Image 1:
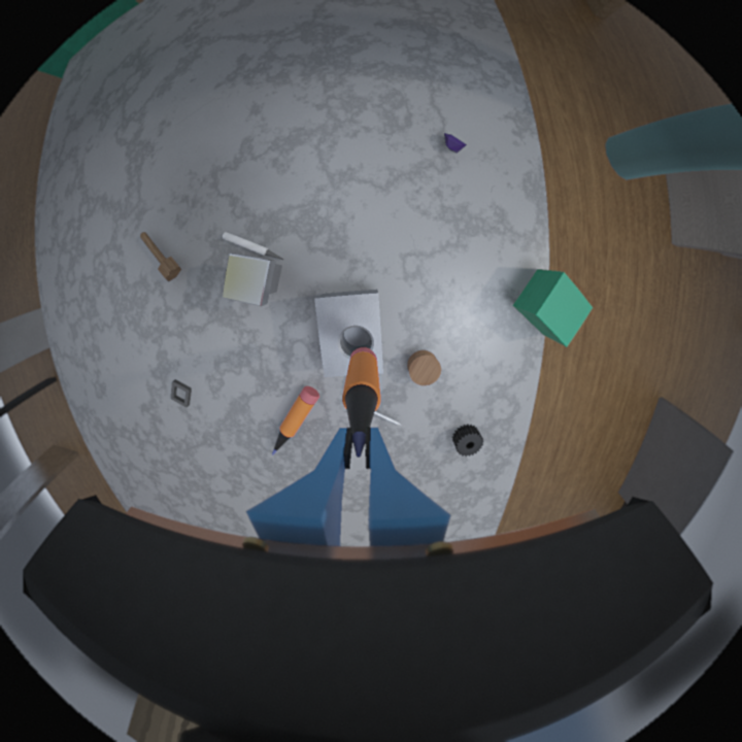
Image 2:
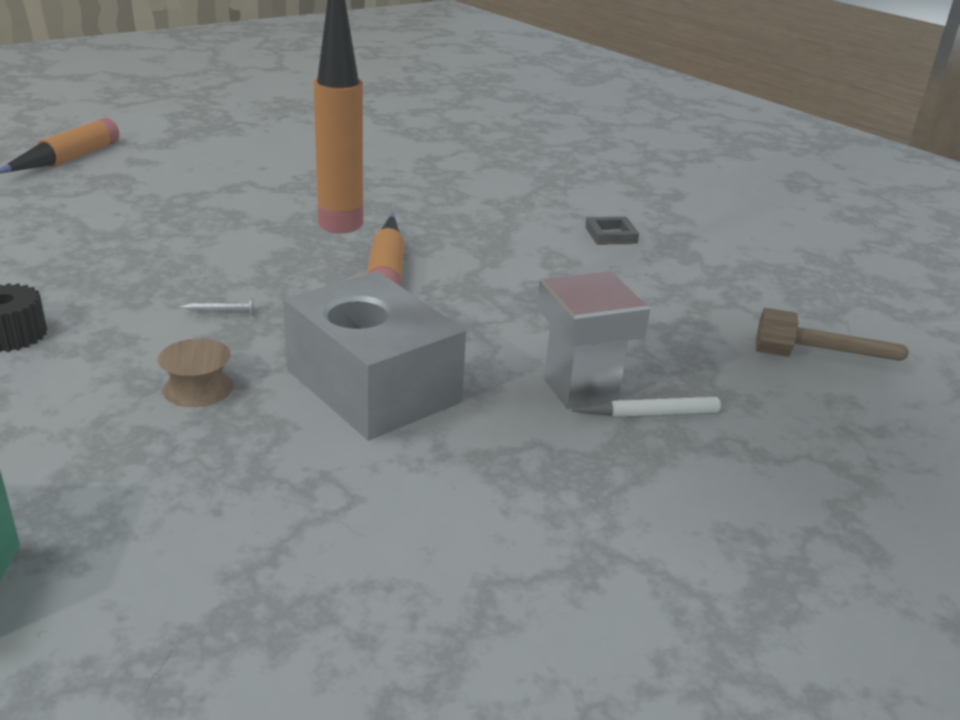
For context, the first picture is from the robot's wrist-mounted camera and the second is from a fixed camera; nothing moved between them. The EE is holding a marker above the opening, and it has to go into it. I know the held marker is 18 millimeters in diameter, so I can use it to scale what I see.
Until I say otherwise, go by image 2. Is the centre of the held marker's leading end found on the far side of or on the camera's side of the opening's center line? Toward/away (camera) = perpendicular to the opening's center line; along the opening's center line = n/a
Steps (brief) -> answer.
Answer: Image 2: leading end at [340, 224], opening at [357, 311]
Image 1: leading end at [363, 360], opening at [355, 343]
Let g be the gap along the axis, d the offset away from image 2's camera, and s the offset to the right in image 2
s ≈ -6.4 mm
In image 2 it looks 34.8 mm out along the axis: 0.87 g + 0.48 d = 34.8
In image 1 it looks 10.2 mm out along the axis: 0.28 g + 0.92 d - 0.27 s = 10.2
Solving: g = 42.0 mm, d = -3.6 mm
=> camera's side

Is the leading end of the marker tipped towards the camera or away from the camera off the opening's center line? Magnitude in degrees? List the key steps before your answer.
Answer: Leading end at [340, 224]
50 mm back along its center line: [338, 101]
If it were straight, that would be at [338, 100]
The difference has a component of 1.1 px towards the camera
At about 0.8 px/mm, that's 1.1 / 0.8 = 1.4 mm
Its rear end leans asin(1.4 / 50) = 2° that way, so its leading end points away from the camera
=> away, 2°
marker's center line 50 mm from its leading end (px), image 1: [361, 392]
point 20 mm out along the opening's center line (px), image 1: [354, 350]
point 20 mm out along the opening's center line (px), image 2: [357, 269]
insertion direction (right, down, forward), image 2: [-0.06, 0.85, 0.53]
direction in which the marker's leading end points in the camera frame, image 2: [-0.06, 0.83, 0.55]
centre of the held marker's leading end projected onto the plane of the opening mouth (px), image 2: [342, 316]
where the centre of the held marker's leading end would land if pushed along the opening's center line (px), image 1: [365, 342]

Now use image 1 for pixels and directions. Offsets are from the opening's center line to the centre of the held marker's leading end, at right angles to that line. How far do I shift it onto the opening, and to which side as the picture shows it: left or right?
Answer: 7.3 mm to the left

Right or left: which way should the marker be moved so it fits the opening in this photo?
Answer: left
